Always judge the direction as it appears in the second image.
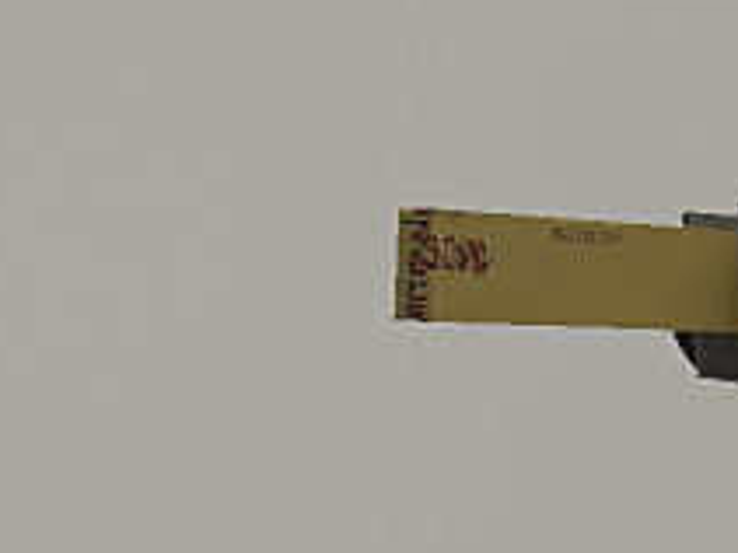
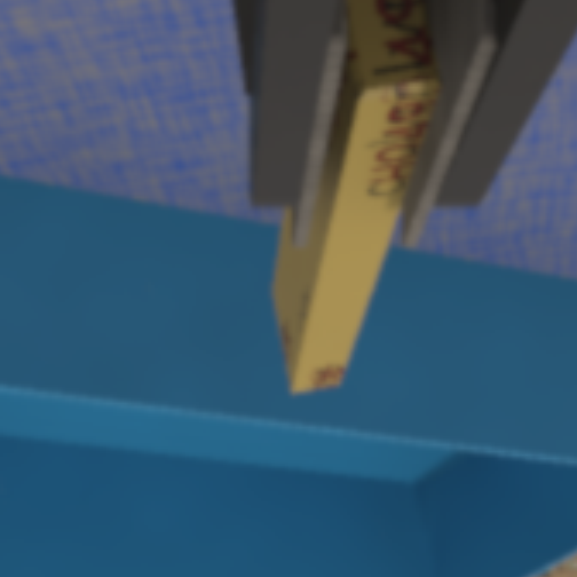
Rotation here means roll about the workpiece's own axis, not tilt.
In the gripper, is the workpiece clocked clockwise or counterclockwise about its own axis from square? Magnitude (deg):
10° counterclockwise

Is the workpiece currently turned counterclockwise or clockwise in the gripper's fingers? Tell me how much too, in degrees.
10° counterclockwise

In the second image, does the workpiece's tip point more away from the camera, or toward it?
away
